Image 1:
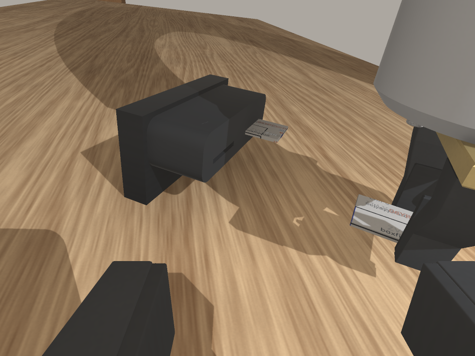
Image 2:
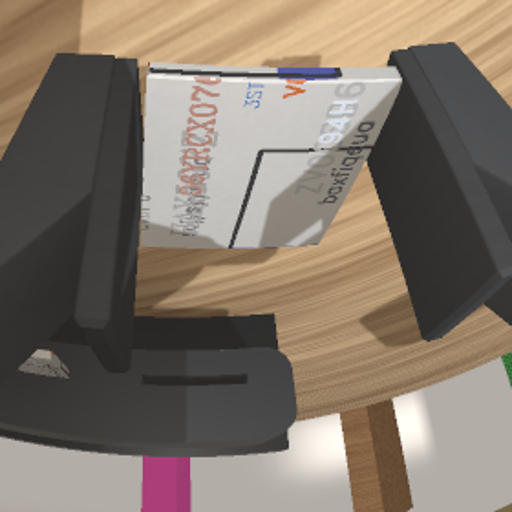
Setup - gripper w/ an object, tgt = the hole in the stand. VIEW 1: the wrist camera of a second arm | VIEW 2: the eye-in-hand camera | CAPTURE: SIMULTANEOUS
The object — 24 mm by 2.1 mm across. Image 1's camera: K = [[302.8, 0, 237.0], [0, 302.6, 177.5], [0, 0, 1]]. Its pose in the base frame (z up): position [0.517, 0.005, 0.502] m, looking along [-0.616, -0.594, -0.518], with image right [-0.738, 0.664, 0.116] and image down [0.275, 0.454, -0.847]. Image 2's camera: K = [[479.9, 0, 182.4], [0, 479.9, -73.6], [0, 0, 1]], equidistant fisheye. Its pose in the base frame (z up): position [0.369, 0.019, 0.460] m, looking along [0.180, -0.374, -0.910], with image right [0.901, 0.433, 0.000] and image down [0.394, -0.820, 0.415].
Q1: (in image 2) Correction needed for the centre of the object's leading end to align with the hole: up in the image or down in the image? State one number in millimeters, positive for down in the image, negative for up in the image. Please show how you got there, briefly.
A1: Leading end at [231, 242], hole at [194, 380]
Gap along the axis ≈ 65.1 mm
Pushed straight in, it lands at [210, 356]
Its miss has a component of 24.5 px up in the image
Scale that way ≈ 3.62 px/mm
Offset = 24.5 / 3.62 = 6.8 mm
Answer: 6.8
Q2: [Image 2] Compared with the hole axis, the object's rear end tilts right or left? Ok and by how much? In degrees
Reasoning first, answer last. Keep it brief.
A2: Leading end at [231, 242]
30 mm back along its center line: [277, 89]
If it were straight, that would be at [253, 89]
The difference has a component of 24.0 px right
At about 10.72 px/mm, that's 24.0 / 10.72 = 2.2 mm
Its rear end leans asin(2.2 / 30) = 4° that way, so its leading end points left
Answer: 4 deg right
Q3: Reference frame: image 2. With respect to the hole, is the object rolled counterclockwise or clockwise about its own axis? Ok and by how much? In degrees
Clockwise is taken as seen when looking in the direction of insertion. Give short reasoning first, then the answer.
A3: Across its leading end, its midline runs from [141, 240] to [316, 238]
Matched to the hole, that would run from [141, 240] to [316, 238]
So it's rolled about 0°
Answer: 0 deg
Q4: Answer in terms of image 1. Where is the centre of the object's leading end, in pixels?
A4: [354, 208]
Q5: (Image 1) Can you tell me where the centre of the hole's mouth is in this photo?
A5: [224, 151]
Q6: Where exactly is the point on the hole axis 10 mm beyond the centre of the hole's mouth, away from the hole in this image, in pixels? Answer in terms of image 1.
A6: [242, 157]
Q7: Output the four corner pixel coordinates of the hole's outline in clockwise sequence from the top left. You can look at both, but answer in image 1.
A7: [213, 159], [234, 140], [233, 145], [212, 164]
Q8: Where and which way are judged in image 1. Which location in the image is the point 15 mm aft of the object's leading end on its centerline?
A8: [390, 221]
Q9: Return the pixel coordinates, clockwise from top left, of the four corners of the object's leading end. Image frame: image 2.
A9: [141, 233], [315, 232], [318, 245], [140, 246]
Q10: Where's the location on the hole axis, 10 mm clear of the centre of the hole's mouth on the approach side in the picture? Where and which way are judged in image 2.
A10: [195, 372]
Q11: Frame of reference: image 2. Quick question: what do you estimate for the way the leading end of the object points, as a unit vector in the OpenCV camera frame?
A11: [-0.07, 0.91, 0.42]
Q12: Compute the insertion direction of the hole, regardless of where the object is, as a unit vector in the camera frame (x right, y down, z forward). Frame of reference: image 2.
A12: [0.00, 0.91, 0.41]
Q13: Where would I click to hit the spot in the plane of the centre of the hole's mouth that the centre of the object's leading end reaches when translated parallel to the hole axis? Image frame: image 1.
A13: [219, 166]
